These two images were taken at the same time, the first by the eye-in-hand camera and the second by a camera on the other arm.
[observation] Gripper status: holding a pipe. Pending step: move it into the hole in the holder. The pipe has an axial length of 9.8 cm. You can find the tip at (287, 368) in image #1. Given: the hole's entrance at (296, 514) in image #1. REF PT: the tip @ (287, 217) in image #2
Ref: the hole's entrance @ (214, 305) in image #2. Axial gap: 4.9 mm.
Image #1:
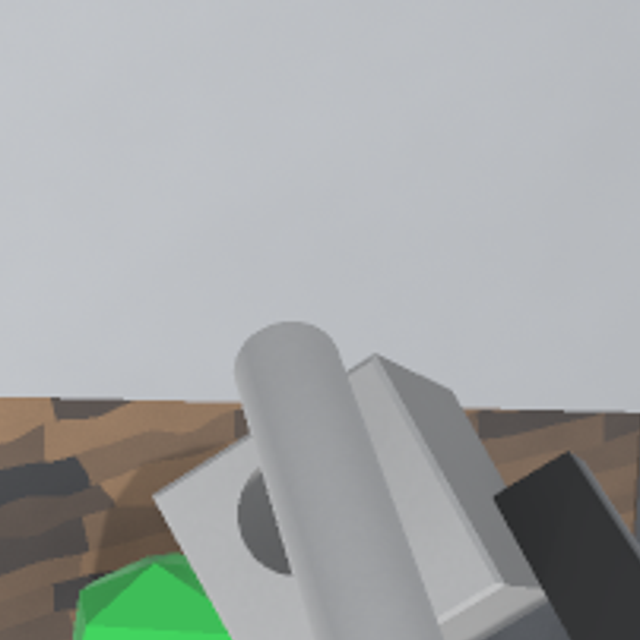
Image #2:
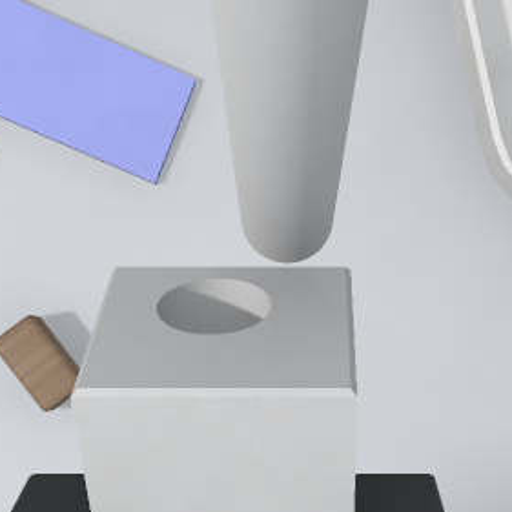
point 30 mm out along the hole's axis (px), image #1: (184, 494)
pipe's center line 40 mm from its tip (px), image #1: (374, 629)
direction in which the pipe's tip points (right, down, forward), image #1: [-0.26, -0.70, 0.67]
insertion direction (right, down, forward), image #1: [0.21, -0.08, 0.97]
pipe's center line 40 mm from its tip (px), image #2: (288, 59)
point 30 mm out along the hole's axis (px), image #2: (193, 8)
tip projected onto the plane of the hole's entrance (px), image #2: (287, 256)
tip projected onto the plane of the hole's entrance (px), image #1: (303, 374)
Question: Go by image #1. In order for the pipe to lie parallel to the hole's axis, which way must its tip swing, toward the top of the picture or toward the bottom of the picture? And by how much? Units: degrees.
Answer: down, 30°
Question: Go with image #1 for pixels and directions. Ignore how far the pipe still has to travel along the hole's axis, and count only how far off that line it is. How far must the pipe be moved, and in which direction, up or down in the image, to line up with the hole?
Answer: 13.6 mm down
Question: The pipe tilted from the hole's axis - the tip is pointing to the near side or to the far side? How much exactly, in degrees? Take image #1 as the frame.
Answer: far side, 41°
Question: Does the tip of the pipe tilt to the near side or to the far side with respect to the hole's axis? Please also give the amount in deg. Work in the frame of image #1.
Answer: far side, 41°
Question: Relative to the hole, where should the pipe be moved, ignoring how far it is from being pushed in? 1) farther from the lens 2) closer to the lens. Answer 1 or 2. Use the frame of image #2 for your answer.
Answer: 2
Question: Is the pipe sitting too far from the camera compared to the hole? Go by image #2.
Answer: Yes
